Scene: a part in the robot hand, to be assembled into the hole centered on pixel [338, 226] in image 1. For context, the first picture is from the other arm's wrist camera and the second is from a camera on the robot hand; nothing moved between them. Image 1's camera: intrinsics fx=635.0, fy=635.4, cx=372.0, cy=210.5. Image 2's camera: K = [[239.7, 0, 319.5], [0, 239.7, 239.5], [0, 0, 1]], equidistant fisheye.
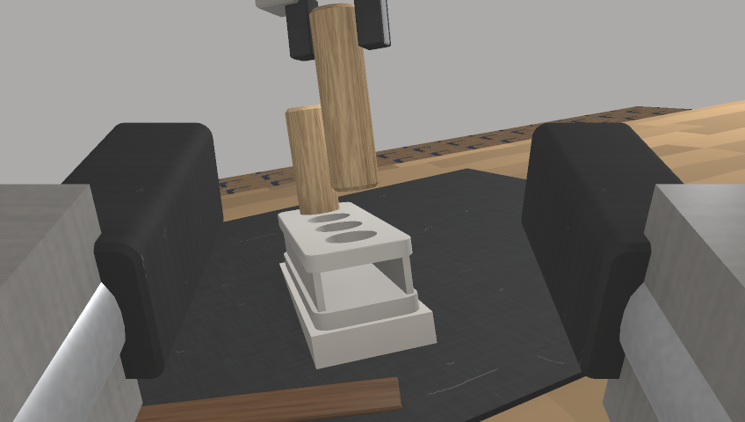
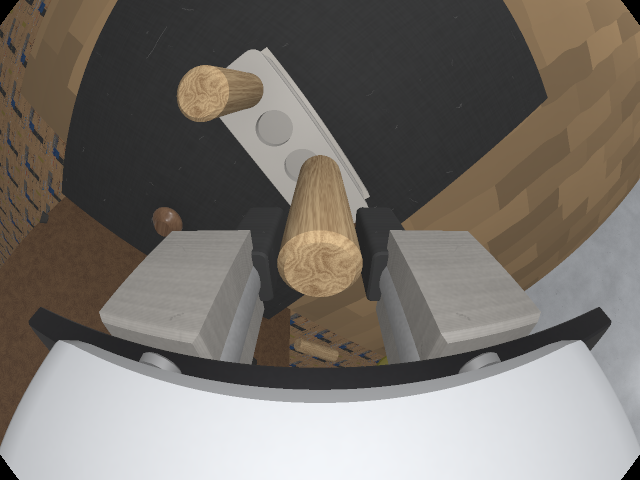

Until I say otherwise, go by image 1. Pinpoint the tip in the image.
(355, 188)
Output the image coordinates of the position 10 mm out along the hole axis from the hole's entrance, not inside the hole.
(335, 205)
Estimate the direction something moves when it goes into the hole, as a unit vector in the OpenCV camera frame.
[0.13, 0.98, 0.16]
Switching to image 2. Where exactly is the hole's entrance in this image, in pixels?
(302, 166)
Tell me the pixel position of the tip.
(320, 173)
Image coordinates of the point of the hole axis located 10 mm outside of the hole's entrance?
(301, 171)
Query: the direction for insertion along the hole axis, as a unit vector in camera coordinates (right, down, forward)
[0.00, -0.58, 0.82]
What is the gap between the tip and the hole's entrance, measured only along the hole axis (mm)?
16.9 mm
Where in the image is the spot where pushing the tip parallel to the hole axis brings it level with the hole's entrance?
(320, 164)
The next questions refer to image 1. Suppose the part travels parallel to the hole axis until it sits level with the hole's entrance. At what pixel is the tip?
(360, 224)
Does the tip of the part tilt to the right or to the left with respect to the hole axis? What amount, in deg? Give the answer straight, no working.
Left, 0.7°
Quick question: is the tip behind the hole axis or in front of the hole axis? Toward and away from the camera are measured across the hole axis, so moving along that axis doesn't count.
In front
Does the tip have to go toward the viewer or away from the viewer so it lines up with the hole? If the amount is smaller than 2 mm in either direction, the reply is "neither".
Away
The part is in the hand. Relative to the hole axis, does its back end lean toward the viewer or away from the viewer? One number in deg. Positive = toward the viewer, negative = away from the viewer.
-1.9
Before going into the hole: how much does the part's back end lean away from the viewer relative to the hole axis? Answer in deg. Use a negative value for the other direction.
1.9
